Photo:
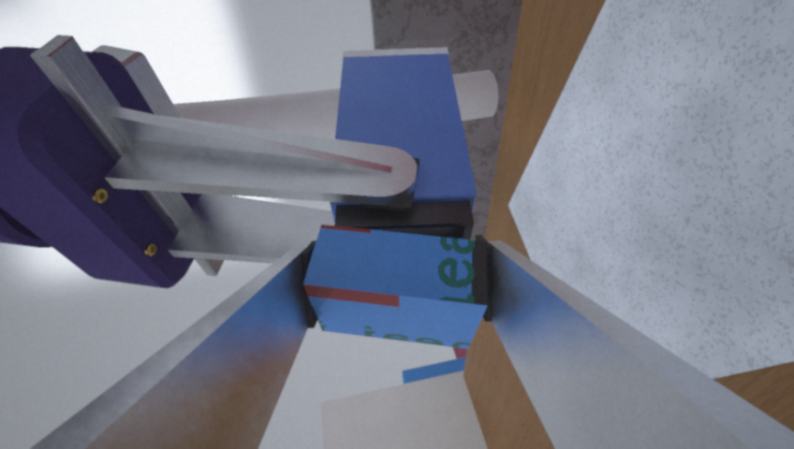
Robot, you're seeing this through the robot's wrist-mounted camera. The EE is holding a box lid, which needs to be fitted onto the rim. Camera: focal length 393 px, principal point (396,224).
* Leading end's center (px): (402,261)
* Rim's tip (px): (404,250)
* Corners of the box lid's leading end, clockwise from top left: (321,223), (486,241), (469,293), (335,277)
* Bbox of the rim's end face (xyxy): [334, 222, 474, 274]
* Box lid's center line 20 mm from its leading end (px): (394,317)
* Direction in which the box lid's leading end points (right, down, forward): [0.13, -0.80, 0.59]
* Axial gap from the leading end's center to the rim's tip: 8.2 mm
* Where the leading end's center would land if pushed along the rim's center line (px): (401,241)
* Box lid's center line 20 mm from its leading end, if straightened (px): (404,318)
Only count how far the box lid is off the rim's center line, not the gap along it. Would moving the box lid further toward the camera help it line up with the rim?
No
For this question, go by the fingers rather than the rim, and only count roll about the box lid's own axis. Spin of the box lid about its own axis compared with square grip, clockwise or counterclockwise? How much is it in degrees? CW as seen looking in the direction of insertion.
Clockwise, 1.3 degrees
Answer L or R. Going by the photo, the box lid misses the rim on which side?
L
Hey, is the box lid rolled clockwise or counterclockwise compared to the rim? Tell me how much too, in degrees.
Clockwise, 1.4 degrees
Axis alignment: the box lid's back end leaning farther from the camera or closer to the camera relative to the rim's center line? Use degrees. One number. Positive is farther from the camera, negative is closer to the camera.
0.5
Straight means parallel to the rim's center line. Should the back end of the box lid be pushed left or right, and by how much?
Right, 8.9°
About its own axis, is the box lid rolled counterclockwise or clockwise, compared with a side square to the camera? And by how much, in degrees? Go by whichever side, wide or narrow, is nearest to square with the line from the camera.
Counterclockwise, 3.3 degrees
